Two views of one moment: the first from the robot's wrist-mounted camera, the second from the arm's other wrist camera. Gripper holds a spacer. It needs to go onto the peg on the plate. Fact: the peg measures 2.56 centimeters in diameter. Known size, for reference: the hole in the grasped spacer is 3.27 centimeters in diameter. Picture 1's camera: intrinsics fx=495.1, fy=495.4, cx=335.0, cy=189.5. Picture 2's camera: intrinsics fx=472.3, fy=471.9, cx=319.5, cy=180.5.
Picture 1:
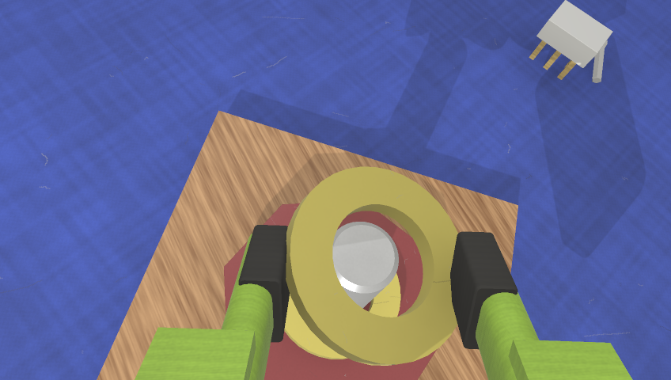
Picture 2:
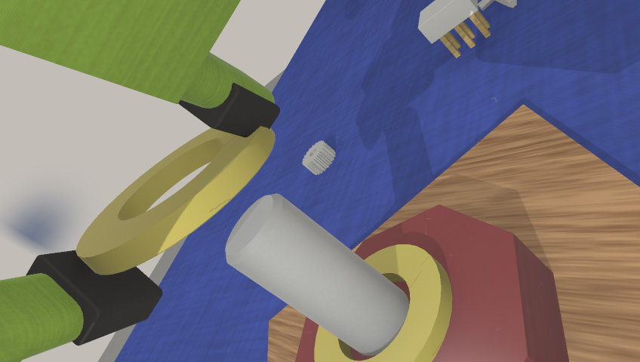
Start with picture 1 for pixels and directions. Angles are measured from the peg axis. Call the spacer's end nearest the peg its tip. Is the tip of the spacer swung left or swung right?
It's swung left.

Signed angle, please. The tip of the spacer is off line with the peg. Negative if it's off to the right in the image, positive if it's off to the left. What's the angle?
15°

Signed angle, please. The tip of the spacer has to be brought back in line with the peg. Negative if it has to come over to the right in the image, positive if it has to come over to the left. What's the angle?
-15°

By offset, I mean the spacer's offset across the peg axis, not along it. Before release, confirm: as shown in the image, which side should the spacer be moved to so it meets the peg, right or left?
Right

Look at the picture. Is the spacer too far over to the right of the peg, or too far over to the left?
left

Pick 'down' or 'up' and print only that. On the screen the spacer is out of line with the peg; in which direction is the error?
down

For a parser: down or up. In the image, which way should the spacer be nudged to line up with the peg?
up

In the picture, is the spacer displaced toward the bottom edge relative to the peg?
Yes
